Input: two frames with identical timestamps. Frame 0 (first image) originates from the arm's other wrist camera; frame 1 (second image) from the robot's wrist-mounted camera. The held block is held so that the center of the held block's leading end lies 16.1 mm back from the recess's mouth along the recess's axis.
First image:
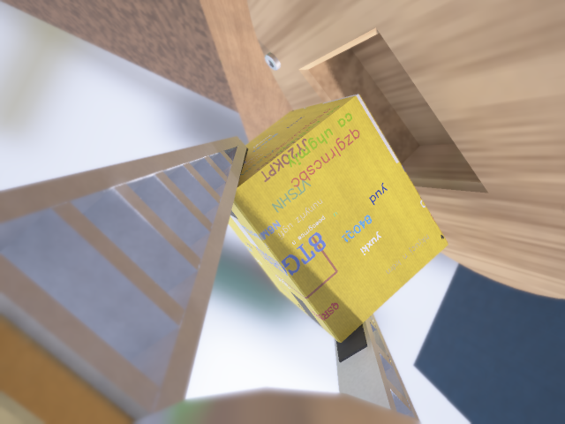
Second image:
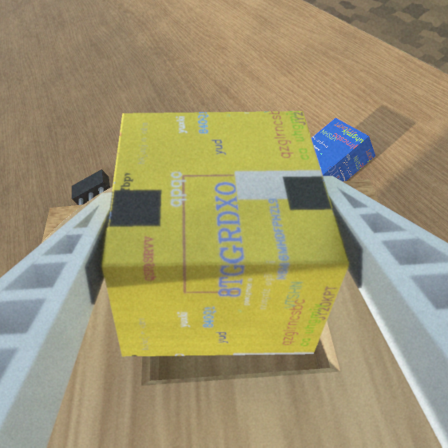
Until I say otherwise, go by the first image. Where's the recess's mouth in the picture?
(382, 123)
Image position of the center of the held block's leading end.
(361, 169)
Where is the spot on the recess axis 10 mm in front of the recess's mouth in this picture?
(360, 144)
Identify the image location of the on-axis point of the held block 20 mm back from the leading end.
(312, 210)
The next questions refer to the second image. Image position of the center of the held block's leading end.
(212, 273)
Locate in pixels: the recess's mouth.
(230, 291)
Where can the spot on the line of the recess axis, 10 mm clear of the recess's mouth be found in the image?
(228, 273)
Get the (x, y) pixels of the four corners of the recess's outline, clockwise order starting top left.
(152, 234), (294, 221), (331, 364), (148, 377)
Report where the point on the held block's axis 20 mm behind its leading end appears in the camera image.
(215, 230)
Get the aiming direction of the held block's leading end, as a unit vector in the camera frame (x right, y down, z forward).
[0.01, 0.72, 0.69]
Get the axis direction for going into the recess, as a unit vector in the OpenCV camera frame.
[0.10, 0.72, 0.69]
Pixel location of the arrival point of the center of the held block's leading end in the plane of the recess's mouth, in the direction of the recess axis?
(215, 302)
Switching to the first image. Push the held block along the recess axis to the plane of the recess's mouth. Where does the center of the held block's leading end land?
(397, 135)
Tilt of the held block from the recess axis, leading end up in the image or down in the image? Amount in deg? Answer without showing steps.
5° down
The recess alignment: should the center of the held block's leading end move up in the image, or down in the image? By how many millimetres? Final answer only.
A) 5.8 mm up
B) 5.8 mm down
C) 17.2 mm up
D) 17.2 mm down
A
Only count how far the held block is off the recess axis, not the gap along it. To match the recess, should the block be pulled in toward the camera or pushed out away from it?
Pushed out
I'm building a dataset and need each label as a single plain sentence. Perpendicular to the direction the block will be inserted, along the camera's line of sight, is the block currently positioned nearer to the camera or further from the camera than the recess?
It is positioned nearer to the camera.
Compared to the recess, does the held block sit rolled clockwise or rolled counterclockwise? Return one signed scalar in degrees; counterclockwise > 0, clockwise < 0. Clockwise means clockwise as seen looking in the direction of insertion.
-1
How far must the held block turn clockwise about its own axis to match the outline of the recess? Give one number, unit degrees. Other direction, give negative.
-1
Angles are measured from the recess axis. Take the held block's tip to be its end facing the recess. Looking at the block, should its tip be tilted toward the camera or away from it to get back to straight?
toward
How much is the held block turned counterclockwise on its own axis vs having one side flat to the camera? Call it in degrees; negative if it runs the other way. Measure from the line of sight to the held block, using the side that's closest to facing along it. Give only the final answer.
-19
